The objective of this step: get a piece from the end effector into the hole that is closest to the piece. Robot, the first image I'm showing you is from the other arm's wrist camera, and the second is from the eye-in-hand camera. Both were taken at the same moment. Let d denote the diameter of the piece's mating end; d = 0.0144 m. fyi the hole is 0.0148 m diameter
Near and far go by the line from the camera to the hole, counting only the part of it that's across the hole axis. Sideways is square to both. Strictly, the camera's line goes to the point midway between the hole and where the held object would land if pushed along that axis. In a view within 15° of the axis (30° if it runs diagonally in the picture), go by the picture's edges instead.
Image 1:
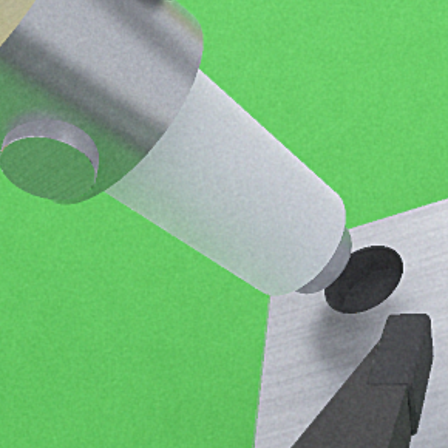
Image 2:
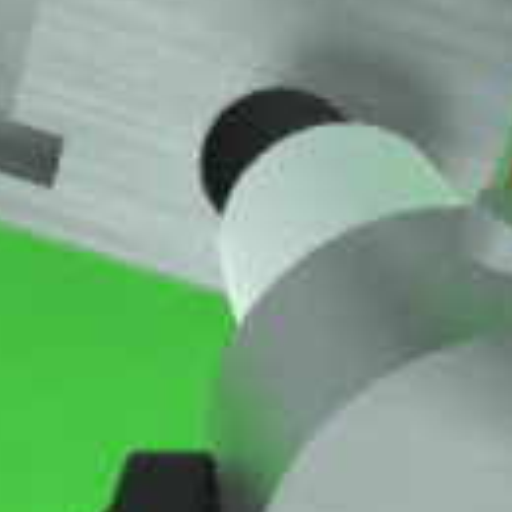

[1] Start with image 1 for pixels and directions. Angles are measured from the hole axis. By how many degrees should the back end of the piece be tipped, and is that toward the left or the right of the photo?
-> 14°, toward the right.

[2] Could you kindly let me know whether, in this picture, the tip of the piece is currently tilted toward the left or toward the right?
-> The tip is tilted toward the right.

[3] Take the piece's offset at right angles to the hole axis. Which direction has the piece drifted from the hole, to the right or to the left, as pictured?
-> It has drifted to the left.

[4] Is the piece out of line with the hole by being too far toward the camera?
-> No

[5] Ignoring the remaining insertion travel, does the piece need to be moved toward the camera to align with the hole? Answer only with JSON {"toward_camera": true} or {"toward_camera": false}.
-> {"toward_camera": true}

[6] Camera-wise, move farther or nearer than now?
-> Nearer
